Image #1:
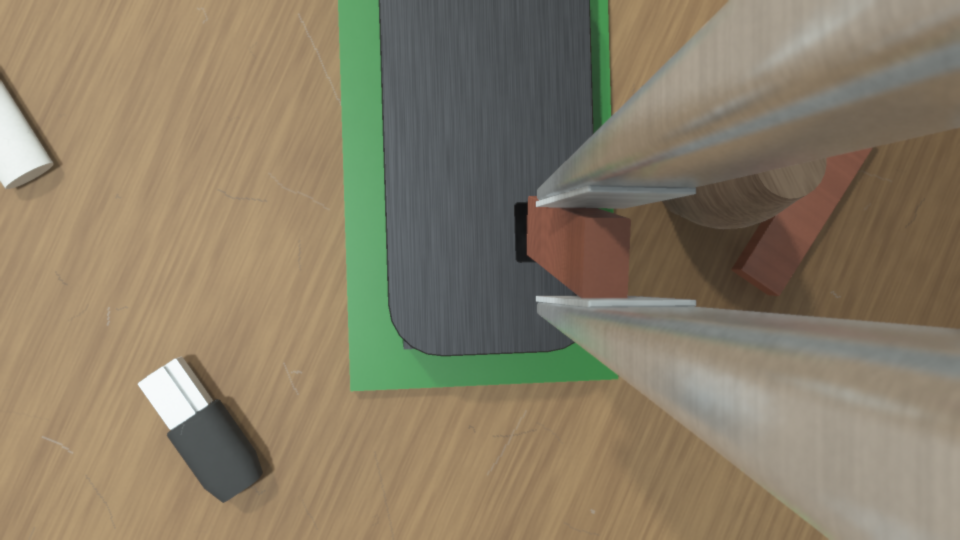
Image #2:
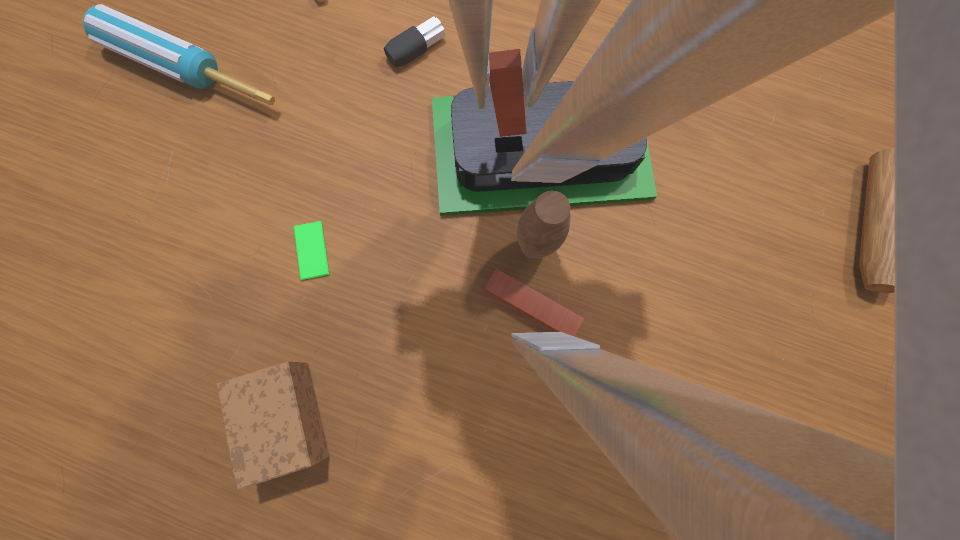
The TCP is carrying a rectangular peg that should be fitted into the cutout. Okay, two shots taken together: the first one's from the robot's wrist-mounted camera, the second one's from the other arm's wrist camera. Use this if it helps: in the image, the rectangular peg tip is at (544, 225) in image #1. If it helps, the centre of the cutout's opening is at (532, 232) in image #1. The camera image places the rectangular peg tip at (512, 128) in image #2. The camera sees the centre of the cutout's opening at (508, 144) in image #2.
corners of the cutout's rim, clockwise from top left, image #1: (514, 203), (548, 202), (550, 260), (516, 261)
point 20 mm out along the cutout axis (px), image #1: (547, 228)
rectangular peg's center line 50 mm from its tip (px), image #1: (597, 254)
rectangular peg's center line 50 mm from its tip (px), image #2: (504, 68)
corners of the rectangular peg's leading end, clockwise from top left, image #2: (498, 123), (525, 120), (526, 133), (499, 136)
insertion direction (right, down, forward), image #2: [-0.01, 0.22, 0.98]
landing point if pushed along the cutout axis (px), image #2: (510, 144)
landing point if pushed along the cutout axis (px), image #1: (532, 229)
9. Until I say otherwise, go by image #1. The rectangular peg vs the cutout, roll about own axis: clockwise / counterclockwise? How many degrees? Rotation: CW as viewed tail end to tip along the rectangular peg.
clockwise, 2°
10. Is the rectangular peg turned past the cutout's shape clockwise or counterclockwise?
clockwise
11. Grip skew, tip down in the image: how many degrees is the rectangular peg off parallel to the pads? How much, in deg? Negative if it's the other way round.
-9
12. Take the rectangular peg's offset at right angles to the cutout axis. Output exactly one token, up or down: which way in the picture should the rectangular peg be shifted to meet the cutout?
down
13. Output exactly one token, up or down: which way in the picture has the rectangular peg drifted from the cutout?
up
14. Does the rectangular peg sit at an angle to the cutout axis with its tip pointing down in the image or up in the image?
up
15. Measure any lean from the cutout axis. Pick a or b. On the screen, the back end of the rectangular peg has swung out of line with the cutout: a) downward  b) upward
a
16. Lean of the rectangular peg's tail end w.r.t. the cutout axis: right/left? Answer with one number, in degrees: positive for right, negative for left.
0
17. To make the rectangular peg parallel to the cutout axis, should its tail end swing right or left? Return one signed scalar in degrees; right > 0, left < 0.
0
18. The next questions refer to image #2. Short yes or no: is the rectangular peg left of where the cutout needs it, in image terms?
No
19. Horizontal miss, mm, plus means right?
0.7 mm
